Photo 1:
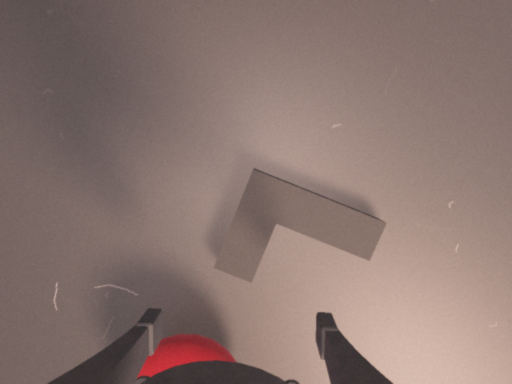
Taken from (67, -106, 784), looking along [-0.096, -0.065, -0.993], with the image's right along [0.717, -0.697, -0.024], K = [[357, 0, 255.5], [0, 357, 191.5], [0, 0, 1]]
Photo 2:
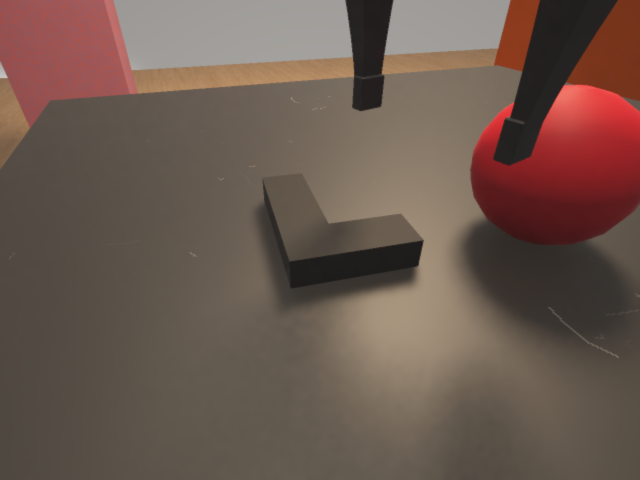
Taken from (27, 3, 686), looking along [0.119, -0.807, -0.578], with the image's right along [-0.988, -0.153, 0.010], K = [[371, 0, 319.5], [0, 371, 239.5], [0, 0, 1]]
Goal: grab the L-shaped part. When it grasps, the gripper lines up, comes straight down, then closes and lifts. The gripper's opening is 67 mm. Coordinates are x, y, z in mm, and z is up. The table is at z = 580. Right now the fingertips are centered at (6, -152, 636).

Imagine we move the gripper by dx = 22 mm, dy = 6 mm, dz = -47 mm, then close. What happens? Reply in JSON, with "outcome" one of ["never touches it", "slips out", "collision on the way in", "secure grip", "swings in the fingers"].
{"outcome": "collision on the way in"}

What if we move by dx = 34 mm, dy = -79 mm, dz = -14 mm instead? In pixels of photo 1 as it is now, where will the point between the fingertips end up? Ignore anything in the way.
(405, 377)

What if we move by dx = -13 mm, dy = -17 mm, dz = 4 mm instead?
(244, 375)
